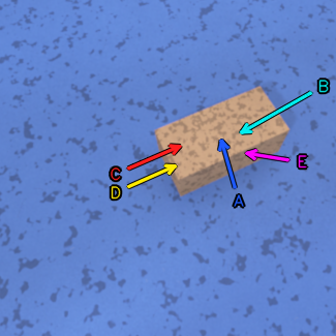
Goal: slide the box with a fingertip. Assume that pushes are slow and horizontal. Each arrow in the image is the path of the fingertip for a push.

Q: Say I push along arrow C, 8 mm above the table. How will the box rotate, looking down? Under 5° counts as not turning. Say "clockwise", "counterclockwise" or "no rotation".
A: clockwise
